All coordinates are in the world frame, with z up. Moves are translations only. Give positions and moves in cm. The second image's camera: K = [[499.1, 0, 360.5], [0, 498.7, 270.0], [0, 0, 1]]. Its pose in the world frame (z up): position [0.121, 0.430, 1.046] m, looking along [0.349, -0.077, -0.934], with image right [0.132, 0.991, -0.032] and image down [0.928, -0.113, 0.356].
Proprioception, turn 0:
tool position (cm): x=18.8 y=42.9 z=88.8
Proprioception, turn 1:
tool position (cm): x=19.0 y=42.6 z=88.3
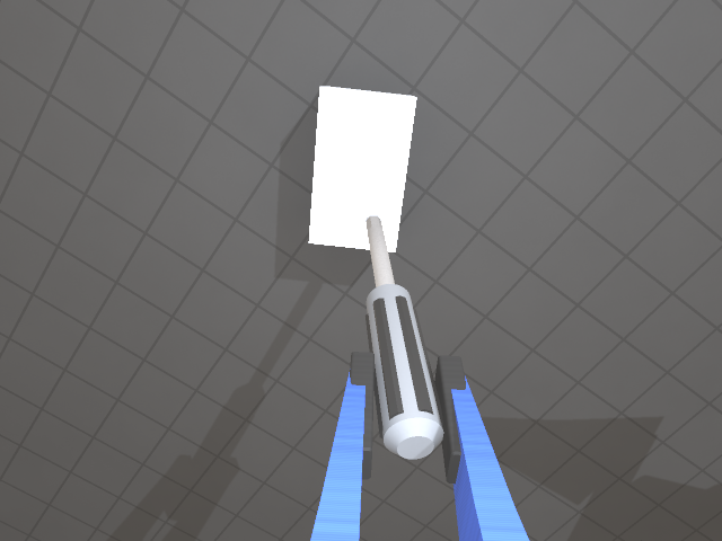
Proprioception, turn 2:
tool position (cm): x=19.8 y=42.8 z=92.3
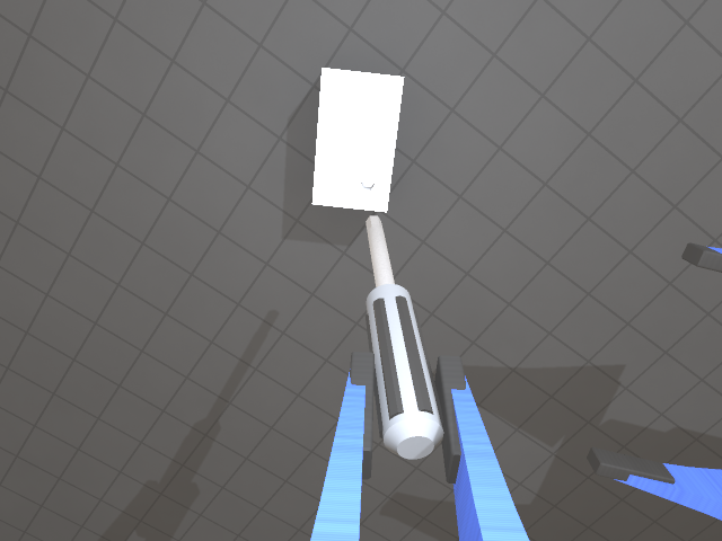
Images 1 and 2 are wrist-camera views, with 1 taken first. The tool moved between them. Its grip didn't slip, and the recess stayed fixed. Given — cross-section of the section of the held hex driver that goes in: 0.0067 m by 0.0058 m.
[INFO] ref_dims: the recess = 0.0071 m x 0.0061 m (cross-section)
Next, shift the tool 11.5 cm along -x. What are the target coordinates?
x=8.3 y=42.8 z=92.3
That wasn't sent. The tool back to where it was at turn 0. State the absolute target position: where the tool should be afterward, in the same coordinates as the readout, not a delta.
x=18.8 y=42.9 z=88.8
